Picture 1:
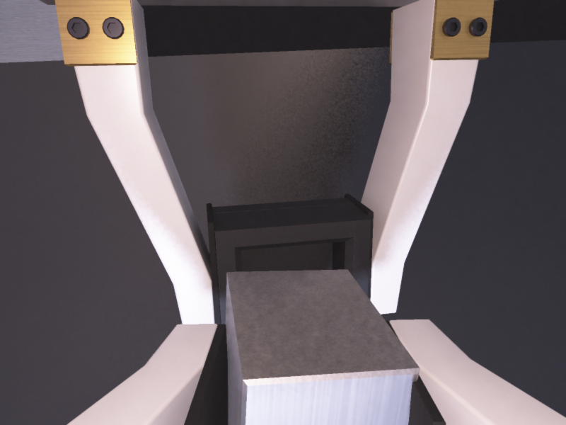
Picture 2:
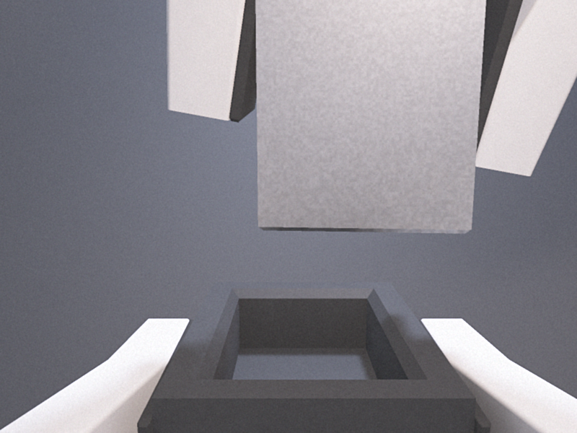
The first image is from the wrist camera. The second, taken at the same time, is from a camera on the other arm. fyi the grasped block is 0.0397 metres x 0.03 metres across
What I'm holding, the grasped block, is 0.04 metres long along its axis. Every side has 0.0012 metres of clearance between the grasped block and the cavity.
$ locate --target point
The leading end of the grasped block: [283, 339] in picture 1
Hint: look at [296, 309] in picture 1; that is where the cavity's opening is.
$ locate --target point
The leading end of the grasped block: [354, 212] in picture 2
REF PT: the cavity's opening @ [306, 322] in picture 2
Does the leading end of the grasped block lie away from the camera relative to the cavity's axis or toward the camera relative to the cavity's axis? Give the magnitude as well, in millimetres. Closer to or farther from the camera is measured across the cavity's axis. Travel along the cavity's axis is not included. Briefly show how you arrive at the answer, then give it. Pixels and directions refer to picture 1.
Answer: Picture 1: leading end at [283, 339], cavity at [296, 309]
Picture 2: leading end at [354, 212], cavity at [306, 322]
Let g be the gap along the axis, d the offset away from picture 1's camera, and s the offset to the right in picture 1
s ≈ -6.3 mm
In picture 1 it looks 5.7 mm out along the axis: 0.54 g + 0.84 d + 0.03 s = 5.7
In picture 2 it looks 20.0 mm out along the axis: 0.93 g + 0.35 d - 0.12 s = 20.0
Solving: g = 23.8 mm, d = -8.3 mm
Answer: Toward, 8.3 mm
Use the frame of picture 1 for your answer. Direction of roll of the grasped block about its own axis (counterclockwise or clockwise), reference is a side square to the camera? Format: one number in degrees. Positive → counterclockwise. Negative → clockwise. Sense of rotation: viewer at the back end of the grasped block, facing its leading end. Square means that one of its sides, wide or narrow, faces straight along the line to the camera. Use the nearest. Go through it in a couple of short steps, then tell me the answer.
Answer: Across its leading end, its midline runs from [227, 342] to [336, 337]
Square to the camera, that would run from [229, 357] to [335, 321]
So it's rolled about 19° clockwise
Answer: -19
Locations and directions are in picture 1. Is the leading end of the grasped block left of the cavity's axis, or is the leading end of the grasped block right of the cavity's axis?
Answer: Left
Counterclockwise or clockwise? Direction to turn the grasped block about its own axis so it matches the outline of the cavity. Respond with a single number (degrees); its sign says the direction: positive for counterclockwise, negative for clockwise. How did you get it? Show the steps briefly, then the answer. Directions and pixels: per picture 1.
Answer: Across its leading end, its midline runs from [227, 342] to [336, 337]
Matched to the cavity, that would run from [227, 346] to [336, 333]
So it's rolled about 5° clockwise
Answer: 5
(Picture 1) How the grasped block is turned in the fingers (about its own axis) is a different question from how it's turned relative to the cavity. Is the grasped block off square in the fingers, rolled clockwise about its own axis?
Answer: Yes
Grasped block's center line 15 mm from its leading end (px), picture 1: [295, 377]
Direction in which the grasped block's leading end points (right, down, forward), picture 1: [-0.18, -0.31, 0.93]
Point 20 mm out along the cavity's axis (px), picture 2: [306, 227]
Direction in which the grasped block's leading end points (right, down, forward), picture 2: [0.00, 0.99, 0.16]
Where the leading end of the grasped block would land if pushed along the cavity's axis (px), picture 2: [351, 335]
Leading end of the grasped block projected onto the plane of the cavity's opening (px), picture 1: [269, 294]
